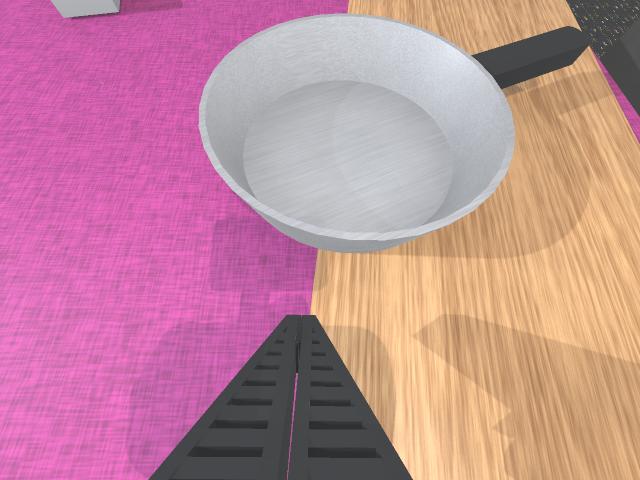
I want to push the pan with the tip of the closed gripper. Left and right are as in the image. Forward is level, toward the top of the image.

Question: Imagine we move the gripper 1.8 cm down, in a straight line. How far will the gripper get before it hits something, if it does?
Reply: All the way

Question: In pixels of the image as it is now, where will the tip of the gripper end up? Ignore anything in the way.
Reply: (303, 332)

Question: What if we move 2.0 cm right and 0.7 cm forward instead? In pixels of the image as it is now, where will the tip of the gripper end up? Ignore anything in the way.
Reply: (351, 310)

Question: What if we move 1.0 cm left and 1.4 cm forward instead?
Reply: (277, 291)
